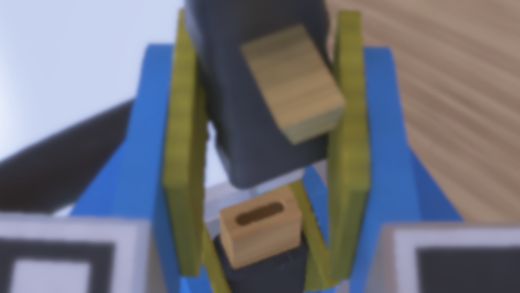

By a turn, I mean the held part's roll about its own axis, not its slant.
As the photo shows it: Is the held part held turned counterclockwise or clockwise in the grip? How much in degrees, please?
Counterclockwise, 22°
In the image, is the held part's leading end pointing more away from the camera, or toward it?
Away
